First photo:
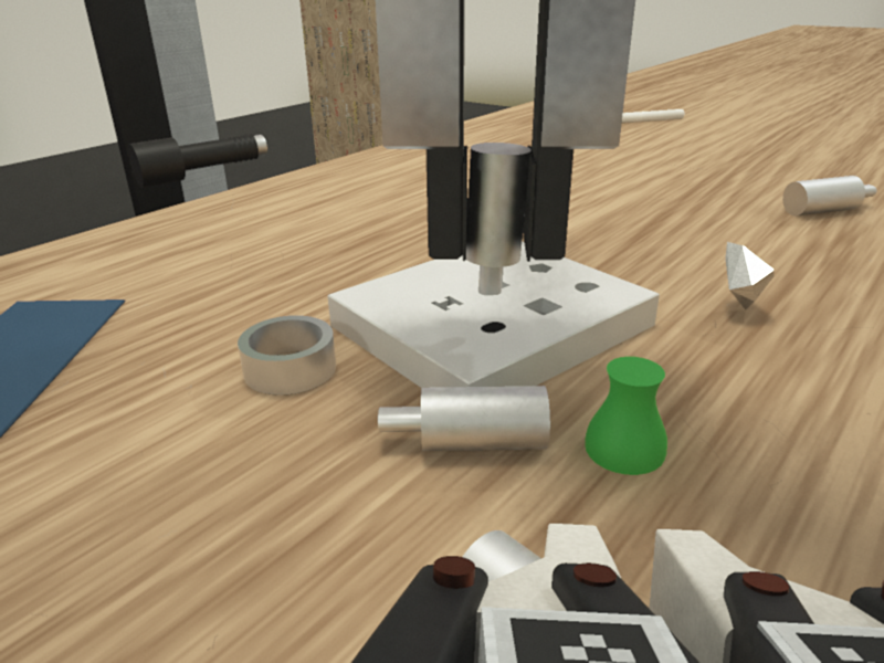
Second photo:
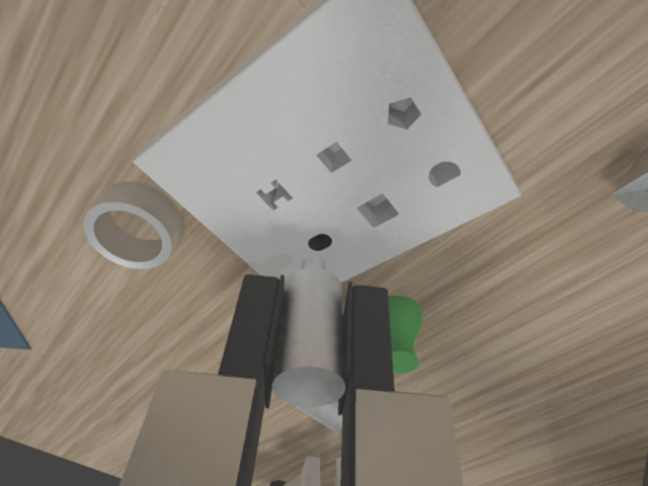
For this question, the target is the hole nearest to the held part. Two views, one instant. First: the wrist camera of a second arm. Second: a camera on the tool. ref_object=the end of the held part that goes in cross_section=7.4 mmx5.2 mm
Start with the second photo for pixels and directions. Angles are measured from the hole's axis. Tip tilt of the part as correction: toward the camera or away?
As correction, the tip should be tilted 2° toward the camera.

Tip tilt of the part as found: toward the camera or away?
As found, the tip is tilted 2° away from the camera.

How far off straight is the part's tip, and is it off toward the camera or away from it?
2°, away from the camera

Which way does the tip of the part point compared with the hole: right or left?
Left

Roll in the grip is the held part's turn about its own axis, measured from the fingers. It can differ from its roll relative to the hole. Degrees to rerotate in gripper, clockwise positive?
+17°

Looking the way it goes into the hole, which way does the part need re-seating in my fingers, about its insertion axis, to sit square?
Clockwise

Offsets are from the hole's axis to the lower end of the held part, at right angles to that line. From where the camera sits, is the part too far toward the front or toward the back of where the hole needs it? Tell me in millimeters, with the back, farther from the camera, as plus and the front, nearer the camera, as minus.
-1.4 mm

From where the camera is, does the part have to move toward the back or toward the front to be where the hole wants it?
back

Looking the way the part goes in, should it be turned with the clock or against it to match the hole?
Against it

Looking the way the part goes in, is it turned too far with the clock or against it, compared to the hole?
With it

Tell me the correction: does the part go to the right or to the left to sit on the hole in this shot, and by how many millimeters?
To the right, 1.3 millimeters

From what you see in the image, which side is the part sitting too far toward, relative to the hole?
The left
